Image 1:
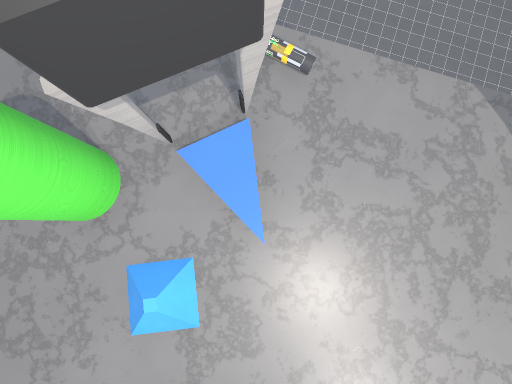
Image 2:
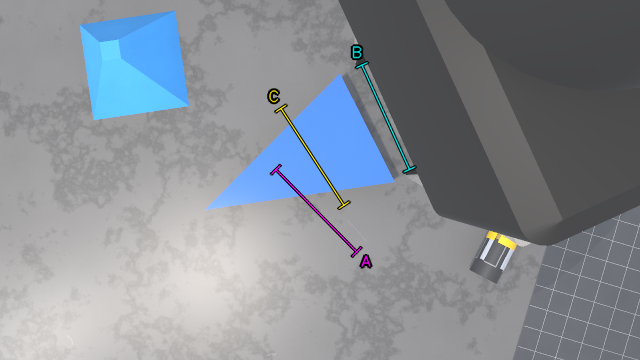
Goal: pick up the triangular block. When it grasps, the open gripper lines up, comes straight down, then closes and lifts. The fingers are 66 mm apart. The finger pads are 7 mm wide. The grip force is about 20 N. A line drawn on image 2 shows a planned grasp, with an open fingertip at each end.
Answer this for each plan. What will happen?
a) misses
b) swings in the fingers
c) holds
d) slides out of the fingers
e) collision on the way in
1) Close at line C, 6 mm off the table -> c
